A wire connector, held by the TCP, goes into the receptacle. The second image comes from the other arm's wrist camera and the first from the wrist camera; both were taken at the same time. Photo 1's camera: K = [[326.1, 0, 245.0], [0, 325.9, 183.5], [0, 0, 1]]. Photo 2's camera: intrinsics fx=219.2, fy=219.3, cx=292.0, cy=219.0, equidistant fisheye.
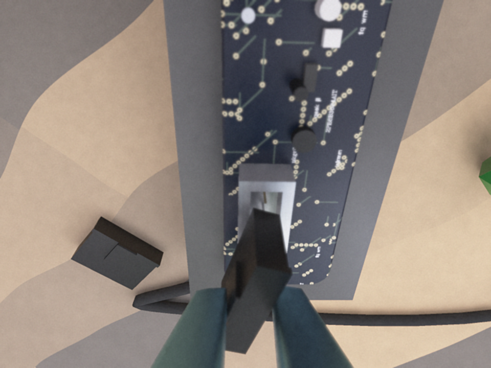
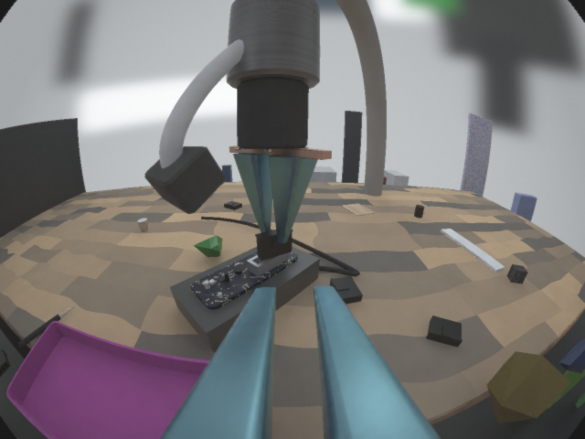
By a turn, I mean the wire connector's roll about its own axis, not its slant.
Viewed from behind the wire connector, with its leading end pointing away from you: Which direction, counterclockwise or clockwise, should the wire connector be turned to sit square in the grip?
Counterclockwise

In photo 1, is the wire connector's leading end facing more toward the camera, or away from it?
Away
